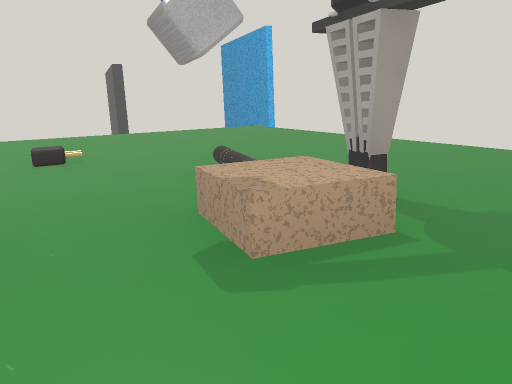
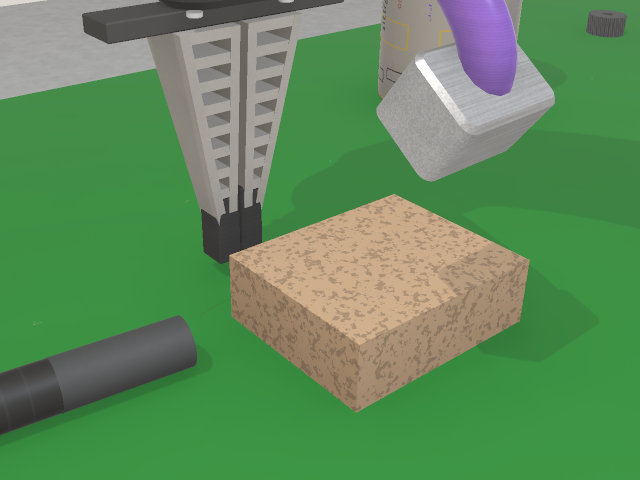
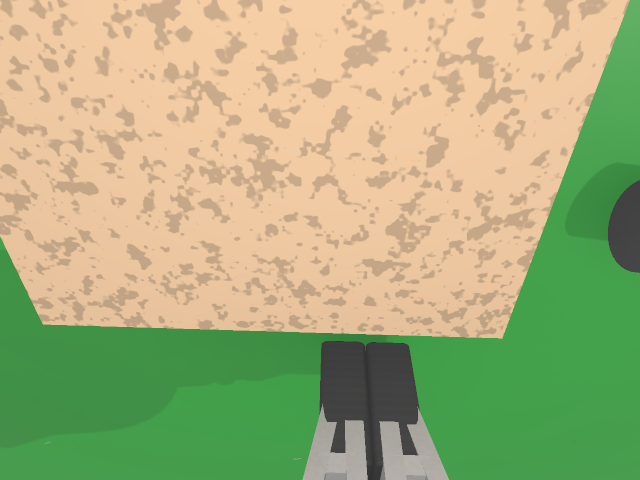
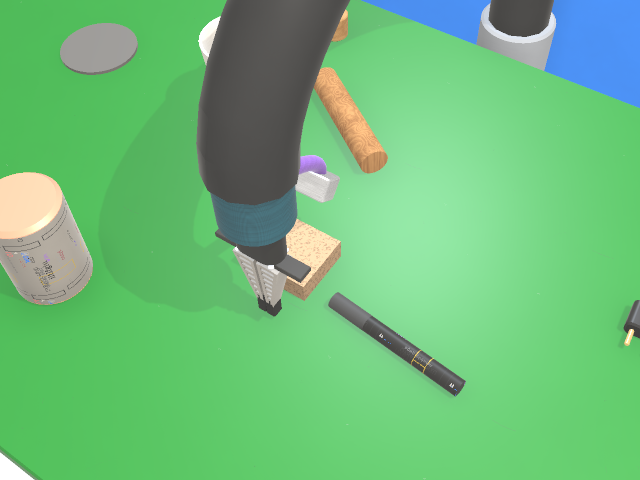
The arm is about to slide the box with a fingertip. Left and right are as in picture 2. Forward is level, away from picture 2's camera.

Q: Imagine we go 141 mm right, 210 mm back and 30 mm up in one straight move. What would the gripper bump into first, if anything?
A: The box
